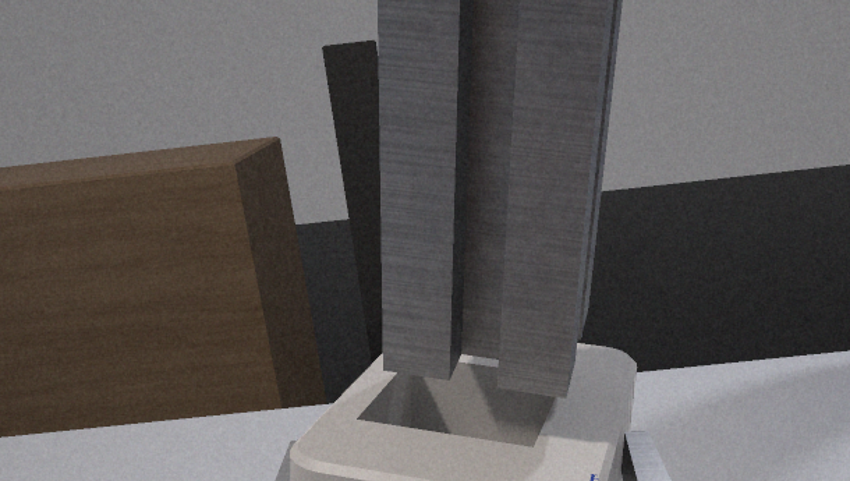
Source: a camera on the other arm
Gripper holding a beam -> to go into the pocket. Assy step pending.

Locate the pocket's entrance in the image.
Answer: (467, 396)
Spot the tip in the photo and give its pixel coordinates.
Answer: (492, 338)
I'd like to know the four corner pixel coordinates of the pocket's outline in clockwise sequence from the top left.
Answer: (412, 355), (564, 376), (533, 447), (356, 419)
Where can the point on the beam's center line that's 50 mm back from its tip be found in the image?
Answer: (507, 44)
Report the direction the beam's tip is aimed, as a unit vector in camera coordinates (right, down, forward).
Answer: [-0.04, 0.86, 0.51]
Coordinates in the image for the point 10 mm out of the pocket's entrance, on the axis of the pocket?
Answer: (469, 344)
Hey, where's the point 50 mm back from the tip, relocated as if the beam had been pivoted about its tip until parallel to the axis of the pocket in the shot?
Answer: (508, 36)
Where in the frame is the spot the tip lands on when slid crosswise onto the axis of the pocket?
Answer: (469, 335)
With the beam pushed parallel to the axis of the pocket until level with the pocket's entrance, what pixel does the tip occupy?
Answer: (488, 400)
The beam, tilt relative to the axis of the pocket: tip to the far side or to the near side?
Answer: Far side
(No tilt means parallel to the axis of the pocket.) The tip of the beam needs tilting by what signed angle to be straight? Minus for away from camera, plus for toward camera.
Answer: +10°
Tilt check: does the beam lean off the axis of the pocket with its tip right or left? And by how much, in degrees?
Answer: 0°
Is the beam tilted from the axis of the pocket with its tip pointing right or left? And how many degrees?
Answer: 0°
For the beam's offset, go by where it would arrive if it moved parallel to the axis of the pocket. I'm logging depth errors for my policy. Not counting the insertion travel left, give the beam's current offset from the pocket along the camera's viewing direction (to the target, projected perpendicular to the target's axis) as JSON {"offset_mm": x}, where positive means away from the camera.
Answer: {"offset_mm": -1}
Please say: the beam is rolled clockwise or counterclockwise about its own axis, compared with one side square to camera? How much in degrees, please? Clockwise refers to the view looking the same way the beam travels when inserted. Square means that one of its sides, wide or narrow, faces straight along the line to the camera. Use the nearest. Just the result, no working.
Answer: Clockwise, 10°
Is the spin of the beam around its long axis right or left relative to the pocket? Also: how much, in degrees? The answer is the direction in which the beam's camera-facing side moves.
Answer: Right, 2°
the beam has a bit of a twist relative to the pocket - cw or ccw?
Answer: ccw
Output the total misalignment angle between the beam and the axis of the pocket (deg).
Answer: 10°
